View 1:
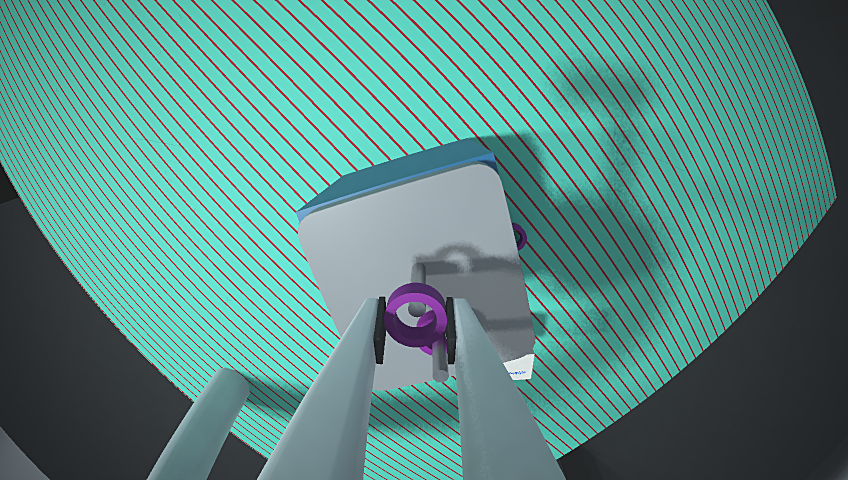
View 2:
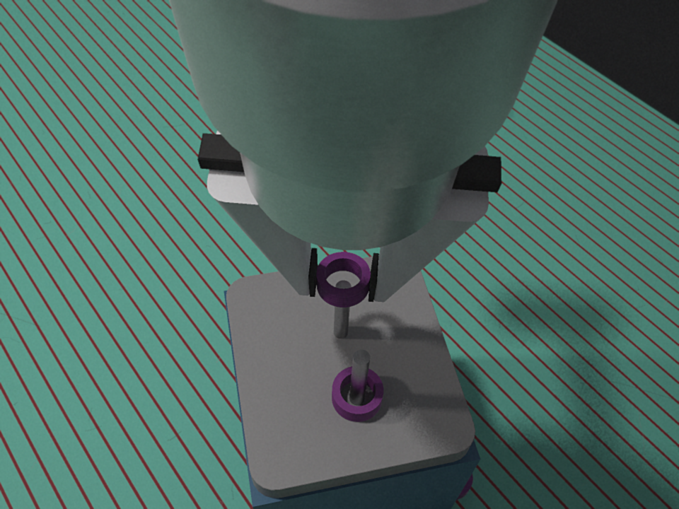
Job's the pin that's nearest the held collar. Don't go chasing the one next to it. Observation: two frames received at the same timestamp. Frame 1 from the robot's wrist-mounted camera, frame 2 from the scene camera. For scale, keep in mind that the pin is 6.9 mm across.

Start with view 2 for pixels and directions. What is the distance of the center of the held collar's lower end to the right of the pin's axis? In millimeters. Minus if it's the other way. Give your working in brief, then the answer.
Leading end at x=343, y=285, pin at x=343, y=286
Gap along the axis ≈ 0.5 mm
Pushed straight on, it lands at x=343, y=286
Its miss has a component of 0.5 px to the left
Scale that way ≈ 2.33 px/mm
Offset = 0.5 / 2.33 = 0.2 mm
Answer: -0.2

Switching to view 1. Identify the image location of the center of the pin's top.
x=416, y=309

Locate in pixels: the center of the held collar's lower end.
x=416, y=309

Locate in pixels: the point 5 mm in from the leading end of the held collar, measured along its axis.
x=415, y=315

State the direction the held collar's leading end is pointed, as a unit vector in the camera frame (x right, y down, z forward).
[0.02, -0.29, 0.96]

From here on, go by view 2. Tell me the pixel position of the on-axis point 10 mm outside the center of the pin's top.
x=344, y=273

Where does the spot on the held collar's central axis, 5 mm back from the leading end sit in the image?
x=343, y=278

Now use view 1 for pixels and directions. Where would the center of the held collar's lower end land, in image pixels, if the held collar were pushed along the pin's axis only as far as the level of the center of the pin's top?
x=416, y=308
